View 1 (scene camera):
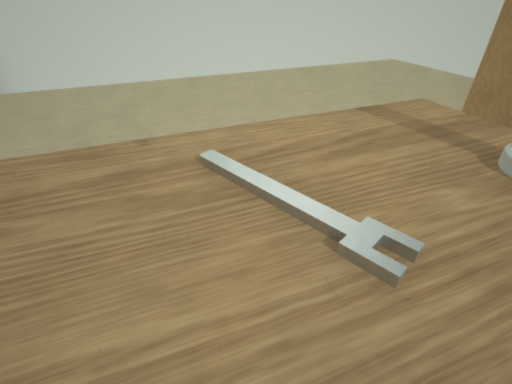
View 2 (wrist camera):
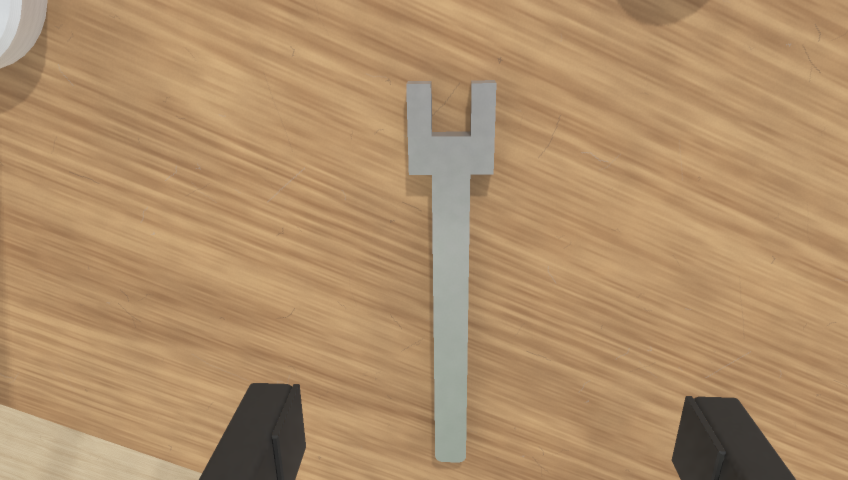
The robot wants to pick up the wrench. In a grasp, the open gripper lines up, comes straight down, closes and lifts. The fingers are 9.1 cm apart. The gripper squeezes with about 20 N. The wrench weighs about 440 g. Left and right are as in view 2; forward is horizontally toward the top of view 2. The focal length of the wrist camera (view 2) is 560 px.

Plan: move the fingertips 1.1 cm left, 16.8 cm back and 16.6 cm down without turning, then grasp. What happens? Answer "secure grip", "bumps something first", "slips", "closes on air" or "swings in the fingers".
swings in the fingers
